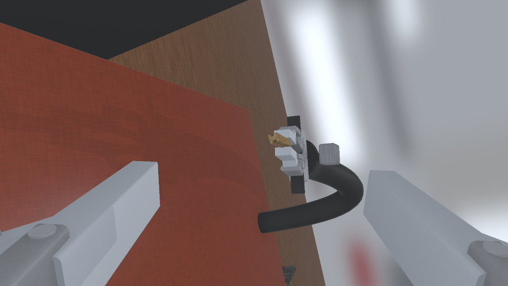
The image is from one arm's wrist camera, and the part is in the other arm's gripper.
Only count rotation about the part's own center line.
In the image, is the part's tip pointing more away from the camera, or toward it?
toward
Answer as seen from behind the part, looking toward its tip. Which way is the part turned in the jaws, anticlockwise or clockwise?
clockwise
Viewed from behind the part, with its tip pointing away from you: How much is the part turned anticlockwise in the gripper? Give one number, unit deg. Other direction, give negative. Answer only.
-15
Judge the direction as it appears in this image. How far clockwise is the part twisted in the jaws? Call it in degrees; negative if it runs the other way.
-15
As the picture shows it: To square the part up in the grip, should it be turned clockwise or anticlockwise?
clockwise
